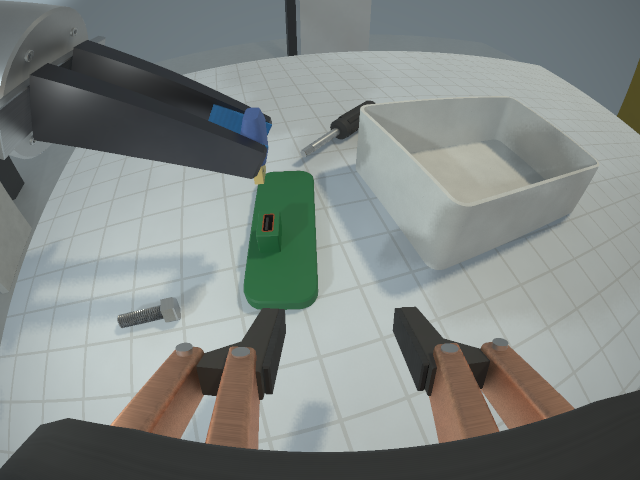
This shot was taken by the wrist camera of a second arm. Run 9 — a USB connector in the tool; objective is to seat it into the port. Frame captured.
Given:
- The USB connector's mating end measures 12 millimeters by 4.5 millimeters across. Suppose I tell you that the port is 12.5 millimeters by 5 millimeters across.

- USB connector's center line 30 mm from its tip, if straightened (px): (252, 122)
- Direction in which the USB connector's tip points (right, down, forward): [0.00, 0.66, 0.75]
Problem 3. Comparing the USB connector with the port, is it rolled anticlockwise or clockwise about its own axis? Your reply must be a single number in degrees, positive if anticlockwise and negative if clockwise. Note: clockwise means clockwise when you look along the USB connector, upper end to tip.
0.0
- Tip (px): (260, 176)
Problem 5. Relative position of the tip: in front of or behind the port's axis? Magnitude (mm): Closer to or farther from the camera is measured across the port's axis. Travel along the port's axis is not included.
Behind, 0.1 mm
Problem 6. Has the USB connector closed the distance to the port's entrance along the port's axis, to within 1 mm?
No
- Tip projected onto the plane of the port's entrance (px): (268, 222)
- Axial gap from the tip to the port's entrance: 31.7 mm
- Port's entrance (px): (268, 222)
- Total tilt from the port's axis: 0.1°
